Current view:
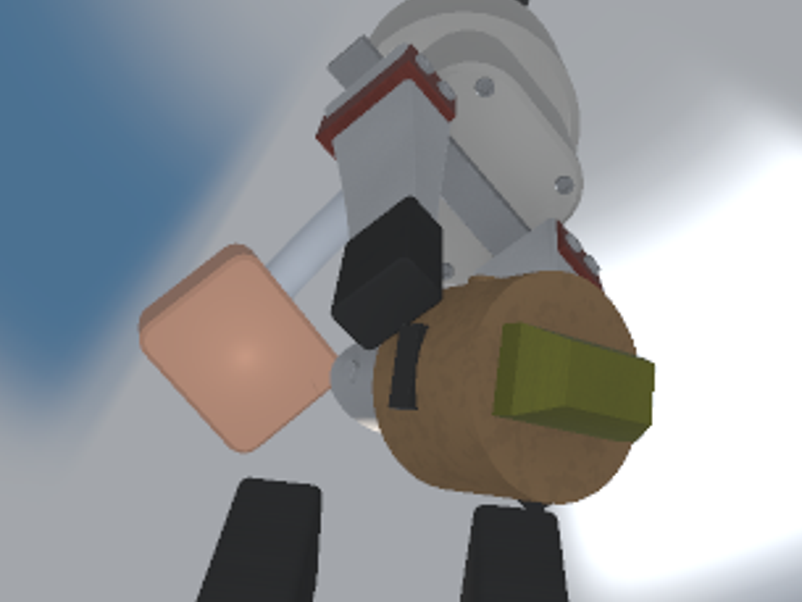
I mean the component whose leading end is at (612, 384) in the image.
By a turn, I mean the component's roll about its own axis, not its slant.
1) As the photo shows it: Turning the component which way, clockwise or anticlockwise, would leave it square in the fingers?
clockwise
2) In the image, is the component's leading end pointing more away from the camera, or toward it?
toward
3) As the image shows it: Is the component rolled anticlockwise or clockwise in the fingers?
anticlockwise
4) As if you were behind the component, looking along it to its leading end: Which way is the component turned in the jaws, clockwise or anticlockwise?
clockwise
